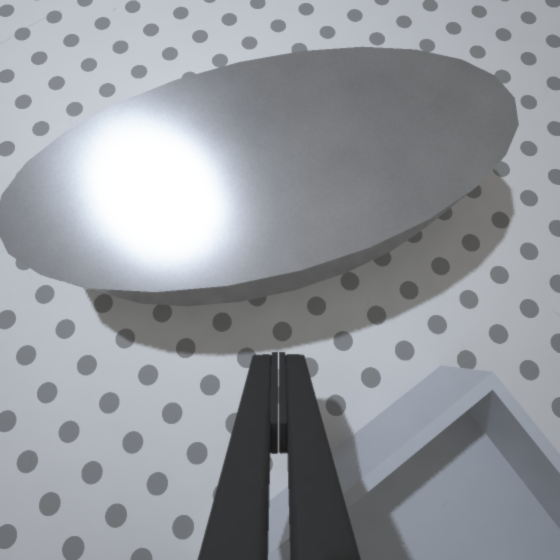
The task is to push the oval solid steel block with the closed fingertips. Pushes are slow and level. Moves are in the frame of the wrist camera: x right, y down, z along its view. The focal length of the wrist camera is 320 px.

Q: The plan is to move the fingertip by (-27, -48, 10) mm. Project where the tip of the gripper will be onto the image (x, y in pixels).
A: (207, 229)

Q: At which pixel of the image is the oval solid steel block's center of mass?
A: (269, 185)

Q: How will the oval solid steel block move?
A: It slides, and turns clockwise by about 15° (seen from above).

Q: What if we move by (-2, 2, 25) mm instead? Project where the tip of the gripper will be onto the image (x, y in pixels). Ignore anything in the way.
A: (274, 355)

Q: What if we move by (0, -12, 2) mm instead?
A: (278, 330)

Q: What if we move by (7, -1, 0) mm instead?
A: (299, 363)

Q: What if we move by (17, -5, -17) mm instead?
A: (337, 364)
